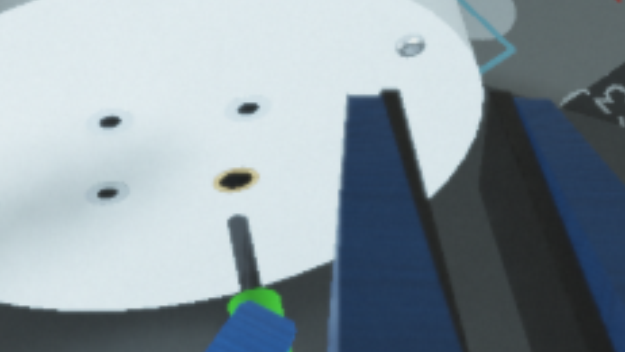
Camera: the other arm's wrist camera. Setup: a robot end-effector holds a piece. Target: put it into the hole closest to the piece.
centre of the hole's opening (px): [248, 108]
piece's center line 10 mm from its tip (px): [246, 264]
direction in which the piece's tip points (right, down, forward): [-0.14, -0.76, 0.63]
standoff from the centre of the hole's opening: 23.1 mm
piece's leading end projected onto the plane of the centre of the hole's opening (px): [216, 112]
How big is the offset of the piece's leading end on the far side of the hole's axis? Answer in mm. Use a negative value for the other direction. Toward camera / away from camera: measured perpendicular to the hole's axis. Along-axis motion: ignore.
-0.9
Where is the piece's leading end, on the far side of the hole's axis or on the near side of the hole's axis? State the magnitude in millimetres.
0.9 mm to the near side
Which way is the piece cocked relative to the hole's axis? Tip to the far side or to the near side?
far side
